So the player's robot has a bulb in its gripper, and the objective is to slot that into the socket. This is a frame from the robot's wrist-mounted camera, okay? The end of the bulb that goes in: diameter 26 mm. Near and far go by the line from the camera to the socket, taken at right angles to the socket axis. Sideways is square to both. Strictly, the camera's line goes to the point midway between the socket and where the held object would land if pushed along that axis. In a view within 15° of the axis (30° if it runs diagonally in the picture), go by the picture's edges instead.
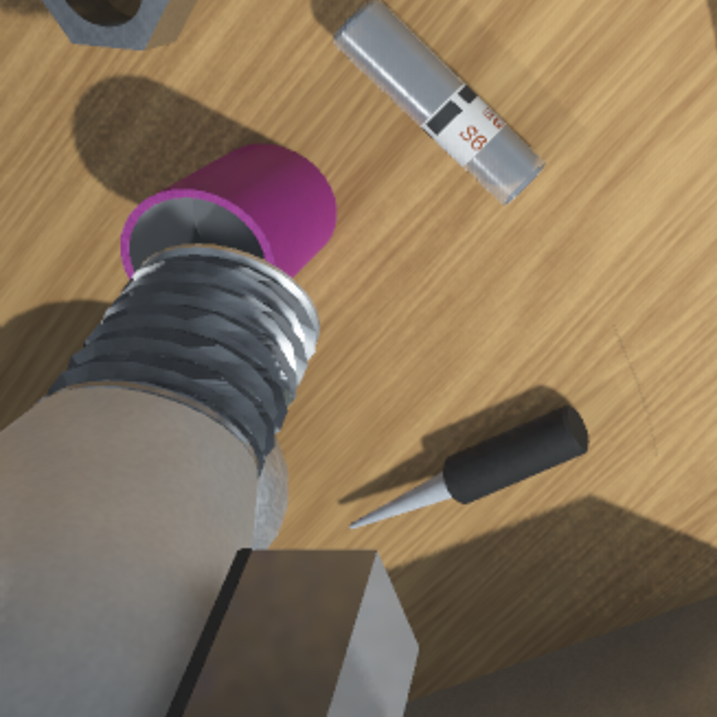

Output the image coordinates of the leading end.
(231, 307)
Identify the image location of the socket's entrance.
(198, 260)
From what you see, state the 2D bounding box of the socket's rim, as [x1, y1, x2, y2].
[129, 197, 266, 320]
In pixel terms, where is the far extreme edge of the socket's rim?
(153, 298)
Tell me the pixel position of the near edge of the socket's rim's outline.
(244, 222)
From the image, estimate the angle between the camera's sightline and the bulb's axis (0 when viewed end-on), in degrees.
51°
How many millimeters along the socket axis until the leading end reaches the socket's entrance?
57 mm
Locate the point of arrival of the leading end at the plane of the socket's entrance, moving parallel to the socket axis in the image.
(361, 188)
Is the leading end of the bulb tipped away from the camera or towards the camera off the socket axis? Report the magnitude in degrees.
towards, 13°
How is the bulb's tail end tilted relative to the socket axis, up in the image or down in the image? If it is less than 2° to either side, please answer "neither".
down
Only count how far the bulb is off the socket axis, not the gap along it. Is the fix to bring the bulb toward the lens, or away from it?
Away from the lens, 37 mm.
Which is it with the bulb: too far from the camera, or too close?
Too close to the camera, 37 mm.
